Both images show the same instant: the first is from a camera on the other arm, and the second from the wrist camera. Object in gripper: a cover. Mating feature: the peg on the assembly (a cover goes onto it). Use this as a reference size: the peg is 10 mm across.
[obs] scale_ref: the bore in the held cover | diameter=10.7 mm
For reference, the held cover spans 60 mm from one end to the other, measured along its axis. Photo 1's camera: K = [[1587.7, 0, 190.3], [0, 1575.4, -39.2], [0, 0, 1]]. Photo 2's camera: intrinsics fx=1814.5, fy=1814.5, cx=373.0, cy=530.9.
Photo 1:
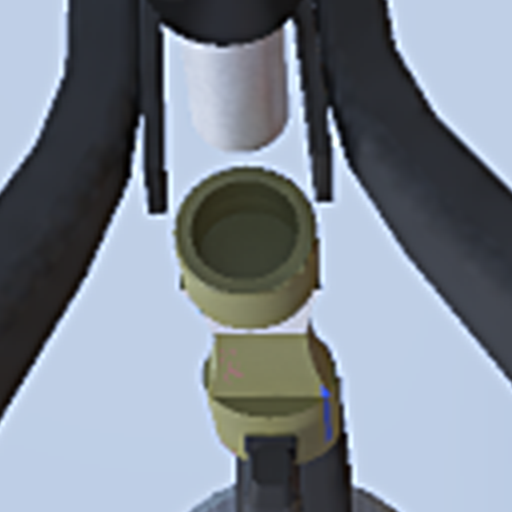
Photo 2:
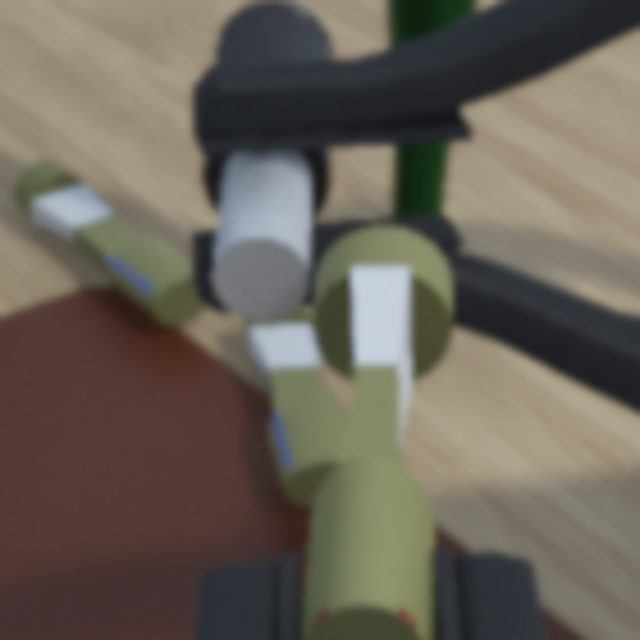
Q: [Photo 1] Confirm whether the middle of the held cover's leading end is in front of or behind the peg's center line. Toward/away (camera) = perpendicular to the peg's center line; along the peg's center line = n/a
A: in front

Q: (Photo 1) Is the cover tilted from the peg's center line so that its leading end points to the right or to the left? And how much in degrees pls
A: 1 degree left

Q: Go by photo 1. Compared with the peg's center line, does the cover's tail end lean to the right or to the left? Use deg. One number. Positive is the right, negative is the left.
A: 1

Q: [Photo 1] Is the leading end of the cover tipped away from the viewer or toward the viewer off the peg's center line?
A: toward
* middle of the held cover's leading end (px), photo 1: (244, 229)
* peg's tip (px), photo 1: (240, 111)
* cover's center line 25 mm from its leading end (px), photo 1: (260, 324)
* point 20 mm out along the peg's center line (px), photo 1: (250, 204)
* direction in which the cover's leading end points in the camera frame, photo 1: [-0.10, -0.56, -0.82]
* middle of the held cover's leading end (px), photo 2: (384, 285)
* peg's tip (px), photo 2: (261, 279)
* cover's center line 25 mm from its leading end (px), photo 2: (377, 423)
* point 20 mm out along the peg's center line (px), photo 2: (254, 384)
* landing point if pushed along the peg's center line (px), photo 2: (383, 279)
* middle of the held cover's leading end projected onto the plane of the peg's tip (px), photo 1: (244, 223)

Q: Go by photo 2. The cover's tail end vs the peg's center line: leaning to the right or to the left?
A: left

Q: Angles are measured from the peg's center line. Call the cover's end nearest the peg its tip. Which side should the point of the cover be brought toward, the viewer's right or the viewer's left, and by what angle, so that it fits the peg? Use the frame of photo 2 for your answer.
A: The viewer's left, 3°
